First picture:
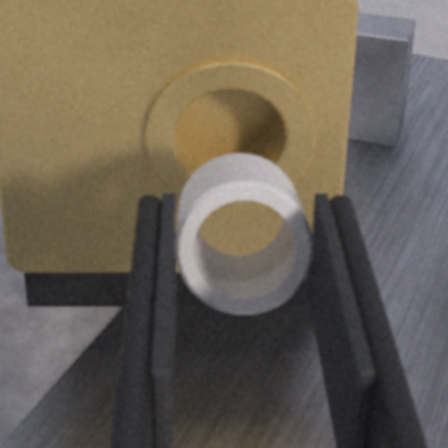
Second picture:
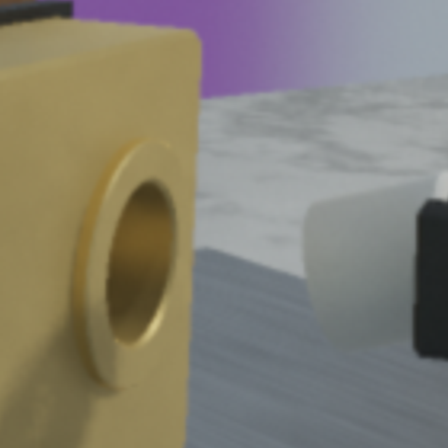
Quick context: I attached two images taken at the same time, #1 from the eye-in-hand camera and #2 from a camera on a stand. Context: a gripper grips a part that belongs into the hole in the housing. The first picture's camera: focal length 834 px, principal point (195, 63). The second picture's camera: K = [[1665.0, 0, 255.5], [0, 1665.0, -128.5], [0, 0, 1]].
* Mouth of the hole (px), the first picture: (230, 140)
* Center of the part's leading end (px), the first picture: (238, 212)
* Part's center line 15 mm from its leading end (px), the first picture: (243, 240)
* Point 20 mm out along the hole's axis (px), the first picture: (234, 194)
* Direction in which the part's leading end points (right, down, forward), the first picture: [0.01, -0.11, 0.99]
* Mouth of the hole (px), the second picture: (143, 263)
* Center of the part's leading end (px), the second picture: (334, 275)
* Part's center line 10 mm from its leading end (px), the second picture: (401, 261)
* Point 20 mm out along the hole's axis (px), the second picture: (272, 281)
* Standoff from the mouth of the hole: 28.8 mm
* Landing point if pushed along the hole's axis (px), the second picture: (145, 249)
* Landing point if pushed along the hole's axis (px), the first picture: (232, 132)
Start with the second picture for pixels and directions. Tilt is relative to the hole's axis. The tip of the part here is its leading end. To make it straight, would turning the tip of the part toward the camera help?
Yes
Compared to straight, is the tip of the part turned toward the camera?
No
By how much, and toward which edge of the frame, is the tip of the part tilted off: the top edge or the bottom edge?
17° toward the bottom edge
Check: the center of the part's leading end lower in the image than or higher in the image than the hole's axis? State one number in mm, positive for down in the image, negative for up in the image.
-2.0
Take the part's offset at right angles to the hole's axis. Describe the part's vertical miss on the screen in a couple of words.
Too far up
